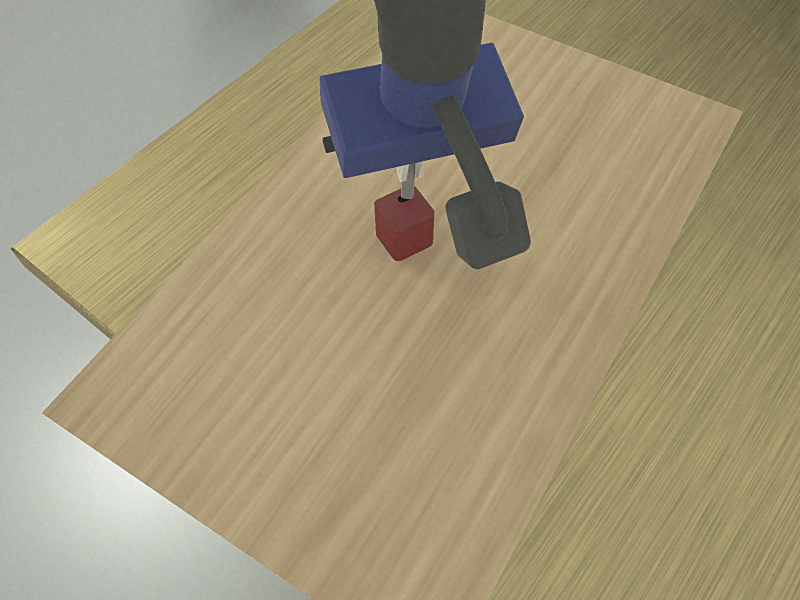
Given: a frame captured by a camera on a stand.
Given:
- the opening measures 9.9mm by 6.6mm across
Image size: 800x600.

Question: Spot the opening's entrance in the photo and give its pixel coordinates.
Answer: (403, 198)

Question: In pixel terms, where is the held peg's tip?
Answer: (407, 195)

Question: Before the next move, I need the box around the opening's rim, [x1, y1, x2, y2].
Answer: [397, 193, 410, 202]

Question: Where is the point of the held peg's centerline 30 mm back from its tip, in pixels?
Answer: (408, 167)

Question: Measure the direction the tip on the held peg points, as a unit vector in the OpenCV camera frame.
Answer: [-0.03, 0.54, 0.84]

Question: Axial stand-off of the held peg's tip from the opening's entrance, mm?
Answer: 0.3 mm

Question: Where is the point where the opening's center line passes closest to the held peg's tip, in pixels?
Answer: (403, 197)

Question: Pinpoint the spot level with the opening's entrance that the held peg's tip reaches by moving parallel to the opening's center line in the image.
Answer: (407, 195)

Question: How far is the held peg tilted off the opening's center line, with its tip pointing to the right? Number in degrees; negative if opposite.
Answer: -2

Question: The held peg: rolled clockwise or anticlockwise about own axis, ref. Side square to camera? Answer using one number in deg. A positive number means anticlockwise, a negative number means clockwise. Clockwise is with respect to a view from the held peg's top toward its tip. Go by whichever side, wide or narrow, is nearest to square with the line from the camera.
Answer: -7

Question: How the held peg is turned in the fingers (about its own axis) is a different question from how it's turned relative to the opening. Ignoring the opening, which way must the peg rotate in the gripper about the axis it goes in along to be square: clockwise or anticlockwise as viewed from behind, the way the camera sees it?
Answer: anticlockwise

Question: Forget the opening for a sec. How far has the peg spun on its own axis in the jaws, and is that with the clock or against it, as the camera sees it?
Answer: 26 degrees with the clock

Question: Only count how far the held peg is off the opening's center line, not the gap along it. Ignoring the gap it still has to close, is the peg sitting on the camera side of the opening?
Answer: No

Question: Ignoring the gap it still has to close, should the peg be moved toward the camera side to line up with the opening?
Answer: Yes

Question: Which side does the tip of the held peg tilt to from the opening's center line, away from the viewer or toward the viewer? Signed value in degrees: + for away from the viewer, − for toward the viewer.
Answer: -1

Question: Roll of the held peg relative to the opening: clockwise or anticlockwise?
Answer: clockwise

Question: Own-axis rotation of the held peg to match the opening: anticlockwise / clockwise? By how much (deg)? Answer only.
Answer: anticlockwise, 40°
